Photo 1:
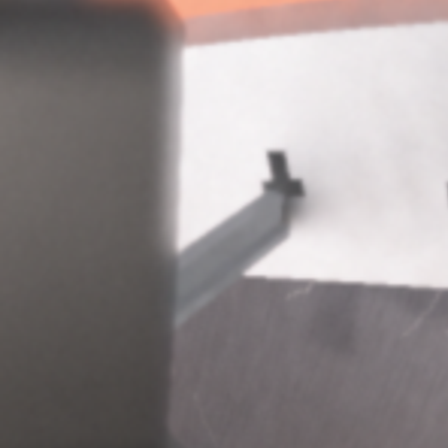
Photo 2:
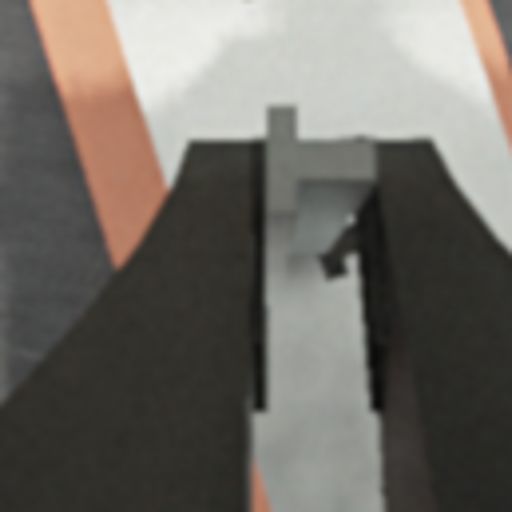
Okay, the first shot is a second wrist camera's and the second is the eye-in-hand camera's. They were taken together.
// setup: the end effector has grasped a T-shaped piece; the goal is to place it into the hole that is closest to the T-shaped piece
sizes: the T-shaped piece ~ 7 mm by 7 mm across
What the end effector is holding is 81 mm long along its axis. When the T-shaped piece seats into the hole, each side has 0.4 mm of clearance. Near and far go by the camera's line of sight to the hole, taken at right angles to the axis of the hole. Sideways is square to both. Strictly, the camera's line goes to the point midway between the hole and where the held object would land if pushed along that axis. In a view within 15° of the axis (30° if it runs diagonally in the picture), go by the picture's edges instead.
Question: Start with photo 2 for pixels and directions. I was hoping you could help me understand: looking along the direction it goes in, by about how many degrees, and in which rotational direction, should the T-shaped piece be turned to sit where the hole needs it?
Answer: 17.6° counterclockwise
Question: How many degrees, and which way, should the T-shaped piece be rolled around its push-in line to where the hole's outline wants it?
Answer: 17.6° counterclockwise.
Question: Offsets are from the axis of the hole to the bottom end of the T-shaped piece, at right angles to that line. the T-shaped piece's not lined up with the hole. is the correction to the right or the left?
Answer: to the right
